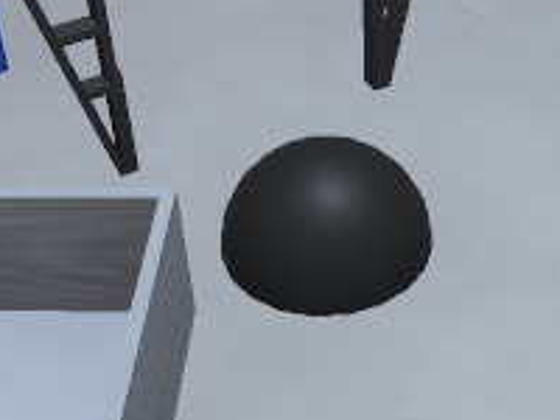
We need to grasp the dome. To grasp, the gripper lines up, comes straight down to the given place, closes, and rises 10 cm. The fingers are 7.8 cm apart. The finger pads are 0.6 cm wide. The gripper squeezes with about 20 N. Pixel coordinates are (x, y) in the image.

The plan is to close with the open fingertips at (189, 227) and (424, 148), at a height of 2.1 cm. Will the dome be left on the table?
Yes.
